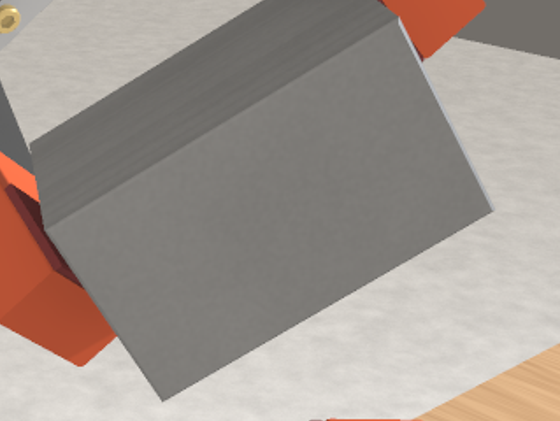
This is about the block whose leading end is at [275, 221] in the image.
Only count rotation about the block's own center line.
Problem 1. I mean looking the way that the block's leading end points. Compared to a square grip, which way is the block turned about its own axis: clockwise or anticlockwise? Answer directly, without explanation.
anticlockwise

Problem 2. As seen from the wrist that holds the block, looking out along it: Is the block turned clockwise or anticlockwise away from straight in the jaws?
anticlockwise
